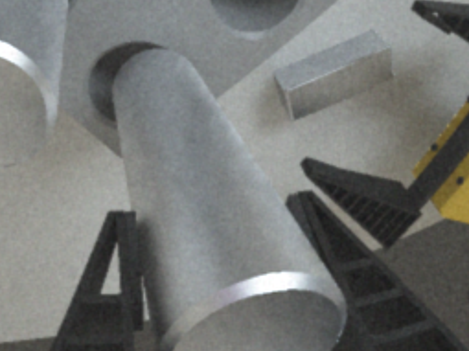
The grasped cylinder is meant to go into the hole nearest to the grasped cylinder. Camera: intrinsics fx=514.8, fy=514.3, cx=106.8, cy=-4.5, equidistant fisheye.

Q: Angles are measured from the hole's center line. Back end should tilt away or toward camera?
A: away
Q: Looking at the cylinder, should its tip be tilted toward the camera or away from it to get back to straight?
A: toward
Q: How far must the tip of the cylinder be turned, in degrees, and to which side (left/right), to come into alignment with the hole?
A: 2.9 degrees, right
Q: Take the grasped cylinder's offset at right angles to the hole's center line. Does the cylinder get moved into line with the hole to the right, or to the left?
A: left
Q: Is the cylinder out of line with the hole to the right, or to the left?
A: right
